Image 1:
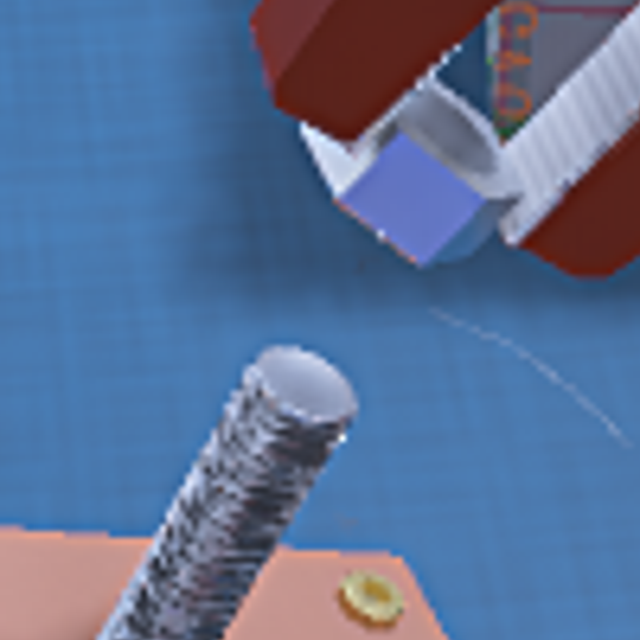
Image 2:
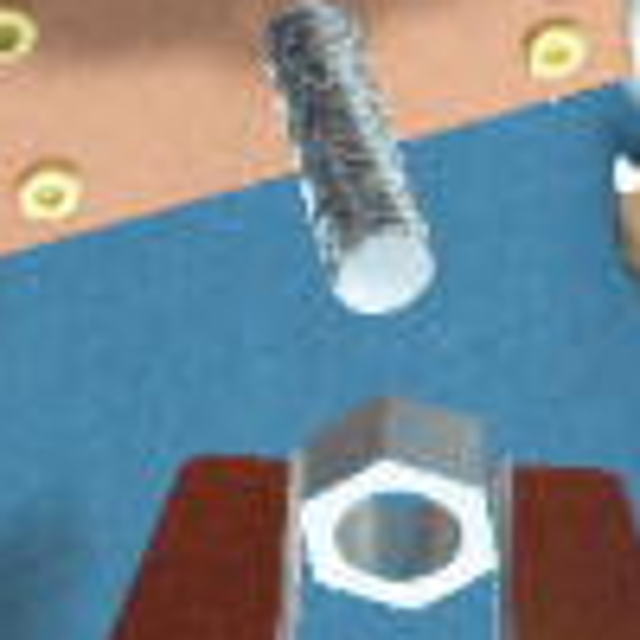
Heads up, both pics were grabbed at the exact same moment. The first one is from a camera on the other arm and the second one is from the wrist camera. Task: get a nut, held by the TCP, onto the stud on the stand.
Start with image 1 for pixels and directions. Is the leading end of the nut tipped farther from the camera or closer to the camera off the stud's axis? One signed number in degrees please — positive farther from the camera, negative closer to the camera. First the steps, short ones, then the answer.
If it were straight, the nut would be seen about 62° from end-on
It's seen about 70° from end-on
Its rear end leans 70 - 62 = 8° farther from the camera, so its leading end points closer to the camera
Final answer: -8
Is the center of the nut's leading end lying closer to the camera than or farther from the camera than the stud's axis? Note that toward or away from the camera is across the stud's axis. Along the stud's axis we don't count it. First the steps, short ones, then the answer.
Image 1: leading end at [380, 196], stud at [307, 382]
Image 2: leading end at [401, 460], stud at [384, 275]
Let g be the gap along the axis, d the offset away from image 1's camera, and s the offset to the right in image 1
s ≈ -1.4 mm
In image 1 it looks 10.0 mm out along the axis: 0.85 g + 0.52 d = 10.0
In image 2 it looks -2.1 mm across the axis (right is positive): -0.7 d - 0.71 s = -2.1
Solving: g = 9.1 mm, d = 4.4 mm
Final answer: Farther
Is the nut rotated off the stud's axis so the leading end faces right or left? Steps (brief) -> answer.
Leading end at [380, 196]
10 mm back along its center line: [510, 58]
If it were straight, that would be at [468, 39]
The difference has a component of 45.6 px right
At about 20.2 px/mm, that's 45.6 / 20.2 = 2.3 mm
Its rear end leans asin(2.3 / 10) = 13° that way, so its leading end points left
Final answer: Left
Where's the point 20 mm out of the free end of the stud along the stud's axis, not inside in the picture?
[483, 72]
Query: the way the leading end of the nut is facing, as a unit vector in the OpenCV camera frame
[-0.62, 0.70, 0.35]
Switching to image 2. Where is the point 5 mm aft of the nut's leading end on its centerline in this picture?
[398, 535]
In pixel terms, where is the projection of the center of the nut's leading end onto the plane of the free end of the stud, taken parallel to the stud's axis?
[364, 338]
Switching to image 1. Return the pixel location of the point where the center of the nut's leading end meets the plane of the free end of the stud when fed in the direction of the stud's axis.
[305, 330]
